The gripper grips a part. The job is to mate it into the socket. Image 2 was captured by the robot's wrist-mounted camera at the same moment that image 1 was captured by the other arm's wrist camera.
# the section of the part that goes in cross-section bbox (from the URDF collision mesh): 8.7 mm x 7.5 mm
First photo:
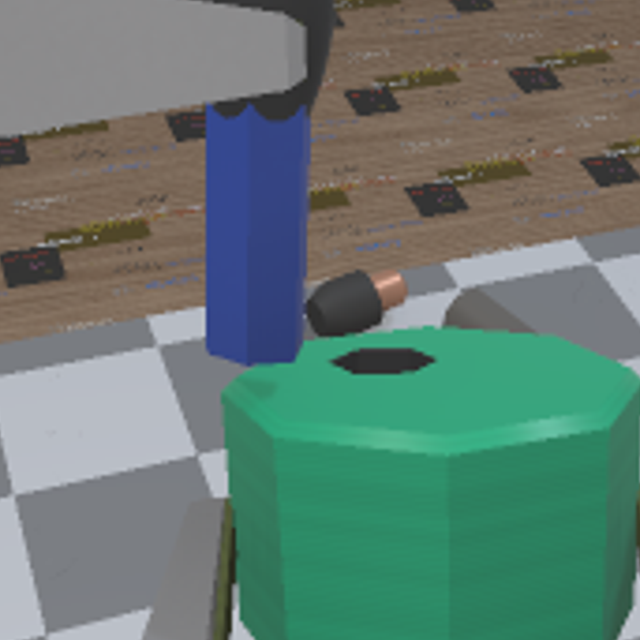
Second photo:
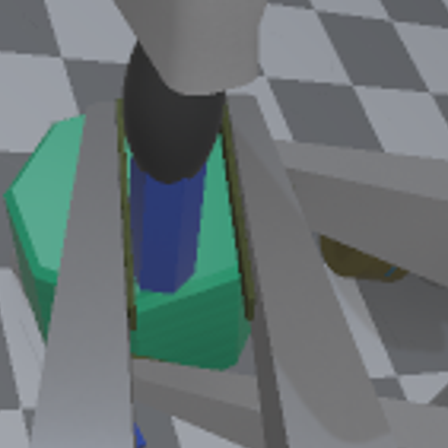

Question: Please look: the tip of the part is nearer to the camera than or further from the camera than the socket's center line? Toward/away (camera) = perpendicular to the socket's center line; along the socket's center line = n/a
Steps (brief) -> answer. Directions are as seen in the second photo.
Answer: The second photo: leading end at (160, 270), socket at (105, 217)
The first photo: leading end at (255, 350), socket at (383, 360)
Let g be the gap along the axis, d the offset away from the second photo's camera, and s the offset to the right in the second photo
s ≈ 6.6 mm
In the second photo it looks -7.4 mm out along the axis: 0.61 g + 0.79 d - 0.03 s = -7.4
In the first photo it looks 1.1 mm out along the axis: 0.97 g + 0.03 d - 0.26 s = 1.1
Solving: g = 3.3 mm, d = -11.6 mm
Answer: nearer
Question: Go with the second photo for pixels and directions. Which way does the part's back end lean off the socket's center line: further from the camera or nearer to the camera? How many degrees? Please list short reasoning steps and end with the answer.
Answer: Leading end at (160, 270)
30 mm back along its center line: (174, 90)
If it were straight, that would be at (153, 107)
The difference has a component of 17.2 px further from the camera
At about 6.87 px/mm, that's 17.2 / 6.87 = 2.5 mm
Its back end leans asin(2.5 / 30) = 5° that way, so its leading end points nearer to the camera
Answer: 5° further
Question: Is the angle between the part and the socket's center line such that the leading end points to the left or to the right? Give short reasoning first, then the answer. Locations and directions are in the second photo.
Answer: Leading end at (160, 270)
30 mm back along its center line: (174, 90)
If it were straight, that would be at (153, 107)
The difference has a component of 22.5 px to the right
At about 9.44 px/mm, that's 22.5 / 9.44 = 2.4 mm
Its back end leans asin(2.4 / 30) = 5° that way, so its leading end points to the left
Answer: left
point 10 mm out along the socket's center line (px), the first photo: (379, 252)
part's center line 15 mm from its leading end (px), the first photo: (258, 173)
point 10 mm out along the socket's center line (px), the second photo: (100, 169)
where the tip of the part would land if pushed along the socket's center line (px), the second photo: (161, 284)
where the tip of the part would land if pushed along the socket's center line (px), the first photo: (258, 387)
